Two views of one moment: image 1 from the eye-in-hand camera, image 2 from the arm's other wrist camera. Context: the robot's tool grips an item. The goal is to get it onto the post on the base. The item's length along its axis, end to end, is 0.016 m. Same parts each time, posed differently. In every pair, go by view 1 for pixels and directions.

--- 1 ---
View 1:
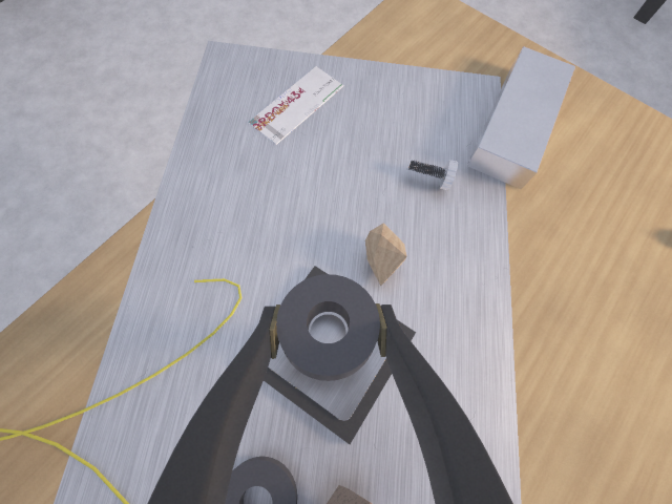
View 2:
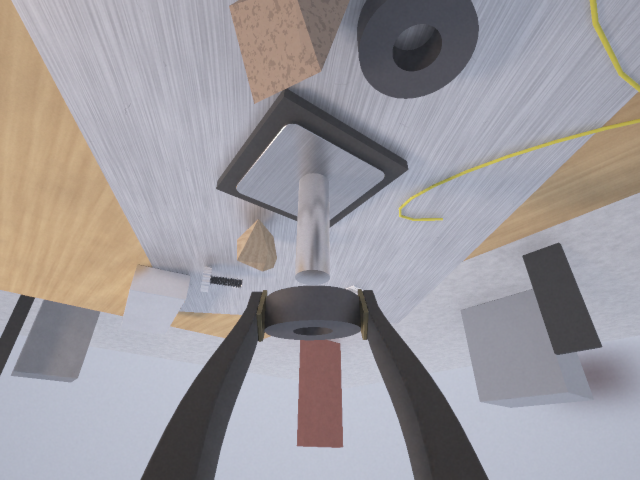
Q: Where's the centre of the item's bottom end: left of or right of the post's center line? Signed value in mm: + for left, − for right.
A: 0.2

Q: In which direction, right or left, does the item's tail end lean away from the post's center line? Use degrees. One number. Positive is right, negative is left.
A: -1

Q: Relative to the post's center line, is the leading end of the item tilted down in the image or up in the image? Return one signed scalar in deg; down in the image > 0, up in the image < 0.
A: 6
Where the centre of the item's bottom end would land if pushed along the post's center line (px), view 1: (327, 335)
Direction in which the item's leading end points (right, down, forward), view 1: [-0.01, 0.45, 0.89]

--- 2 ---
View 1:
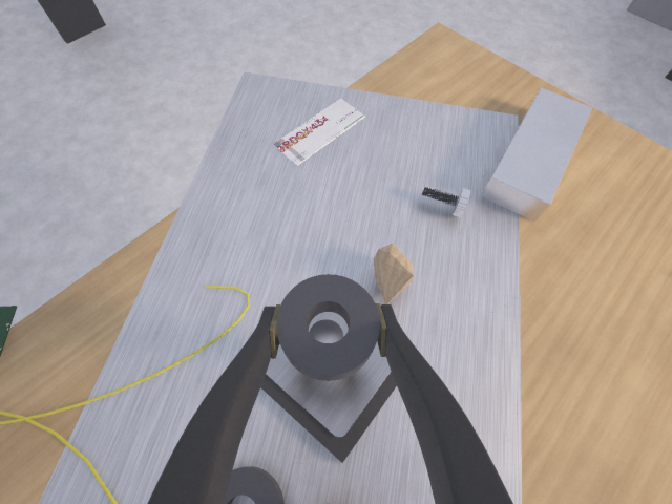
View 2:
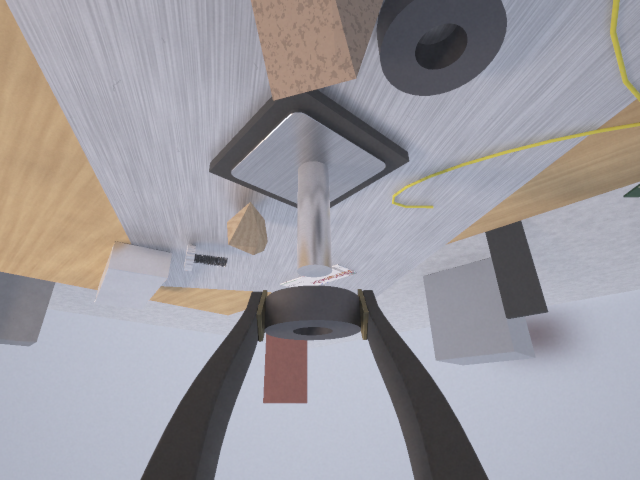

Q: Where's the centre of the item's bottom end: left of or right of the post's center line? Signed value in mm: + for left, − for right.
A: -1.3

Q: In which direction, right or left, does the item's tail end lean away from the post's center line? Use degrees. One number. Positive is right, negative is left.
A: 0

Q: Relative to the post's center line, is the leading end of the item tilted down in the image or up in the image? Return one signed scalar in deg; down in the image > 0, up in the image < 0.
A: 0
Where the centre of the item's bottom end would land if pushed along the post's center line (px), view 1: (328, 339)
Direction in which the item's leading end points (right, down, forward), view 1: [-0.01, 0.45, 0.89]

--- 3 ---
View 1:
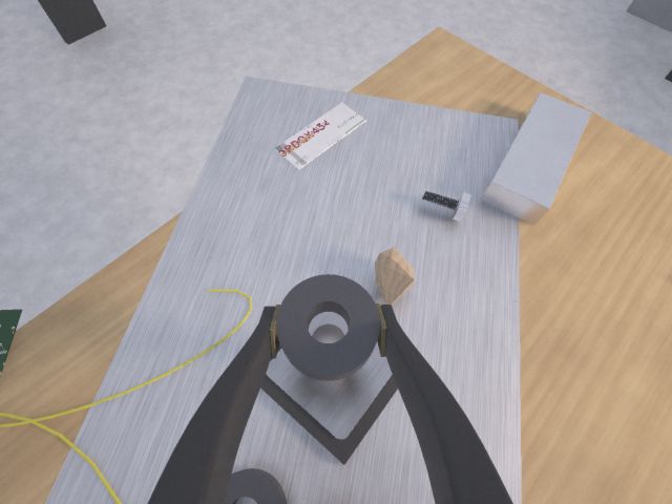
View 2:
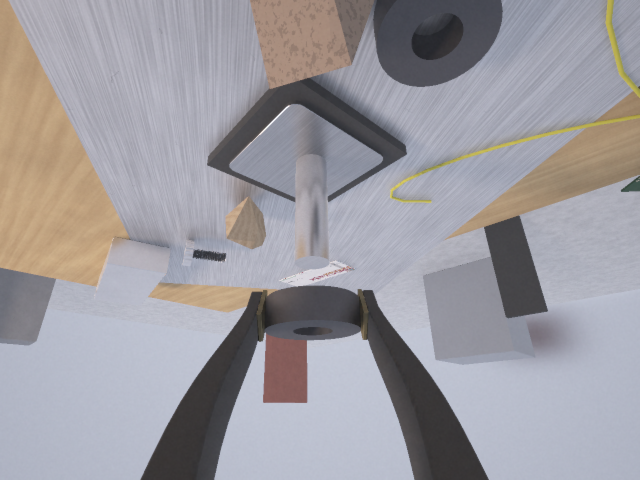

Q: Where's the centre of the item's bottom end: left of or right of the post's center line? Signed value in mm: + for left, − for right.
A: 0.0

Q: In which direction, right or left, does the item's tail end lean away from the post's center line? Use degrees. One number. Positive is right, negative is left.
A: 0

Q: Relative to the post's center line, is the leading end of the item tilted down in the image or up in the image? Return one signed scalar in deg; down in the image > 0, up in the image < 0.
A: 0
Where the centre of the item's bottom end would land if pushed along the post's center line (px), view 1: (328, 340)
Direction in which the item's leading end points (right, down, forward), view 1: [-0.01, 0.45, 0.89]

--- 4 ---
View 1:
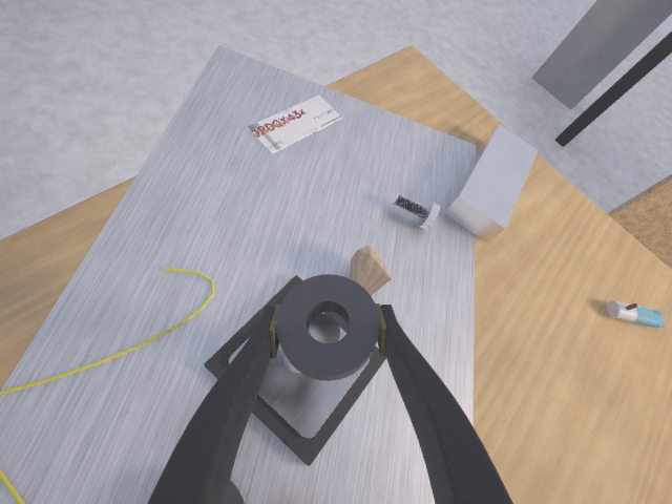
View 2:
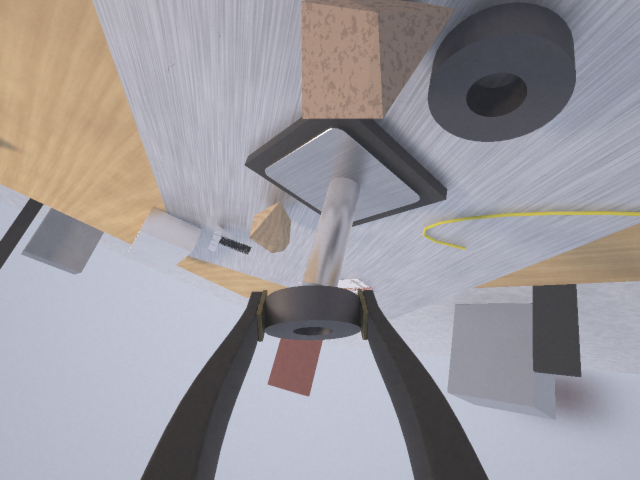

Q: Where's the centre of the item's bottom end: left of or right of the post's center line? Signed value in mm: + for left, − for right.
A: -1.3

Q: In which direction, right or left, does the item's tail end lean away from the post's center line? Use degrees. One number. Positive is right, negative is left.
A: -15
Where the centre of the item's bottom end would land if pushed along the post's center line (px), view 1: (325, 334)
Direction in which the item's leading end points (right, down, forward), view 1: [-0.01, 0.45, 0.89]
